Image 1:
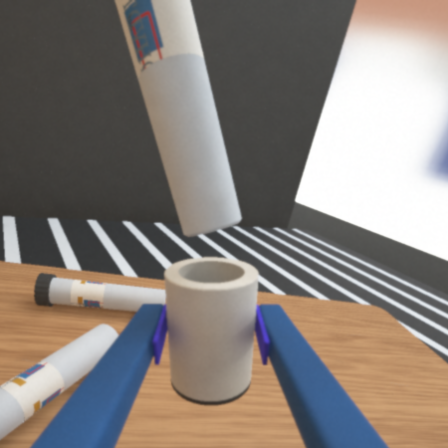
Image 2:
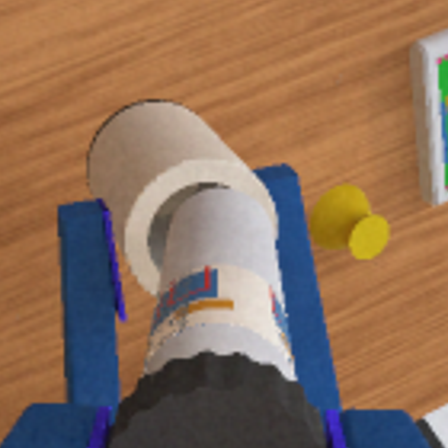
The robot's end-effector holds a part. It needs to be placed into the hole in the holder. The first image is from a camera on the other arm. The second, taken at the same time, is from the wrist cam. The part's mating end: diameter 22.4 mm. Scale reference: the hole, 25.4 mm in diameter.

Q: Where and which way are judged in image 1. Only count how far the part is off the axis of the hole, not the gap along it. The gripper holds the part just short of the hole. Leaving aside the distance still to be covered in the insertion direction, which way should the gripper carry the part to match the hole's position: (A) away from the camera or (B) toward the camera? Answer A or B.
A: B

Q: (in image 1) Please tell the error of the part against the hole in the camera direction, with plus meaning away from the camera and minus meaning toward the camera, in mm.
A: +5.2 mm

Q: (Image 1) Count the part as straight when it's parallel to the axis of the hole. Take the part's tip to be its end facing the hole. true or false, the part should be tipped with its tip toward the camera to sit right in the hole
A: false

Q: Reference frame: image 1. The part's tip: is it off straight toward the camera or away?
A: Toward, by 8°.

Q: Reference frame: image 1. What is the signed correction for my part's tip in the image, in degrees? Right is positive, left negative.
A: -16°
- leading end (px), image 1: (213, 229)
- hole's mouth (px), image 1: (211, 271)
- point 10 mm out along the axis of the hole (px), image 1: (211, 245)
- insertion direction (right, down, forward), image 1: [-0.01, 0.90, 0.43]
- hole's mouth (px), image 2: (202, 236)
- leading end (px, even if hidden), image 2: (221, 239)
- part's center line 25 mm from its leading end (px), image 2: (220, 276)
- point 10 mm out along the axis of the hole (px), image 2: (214, 253)
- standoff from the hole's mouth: 14.9 mm
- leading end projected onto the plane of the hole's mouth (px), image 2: (202, 214)
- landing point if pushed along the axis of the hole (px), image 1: (212, 266)
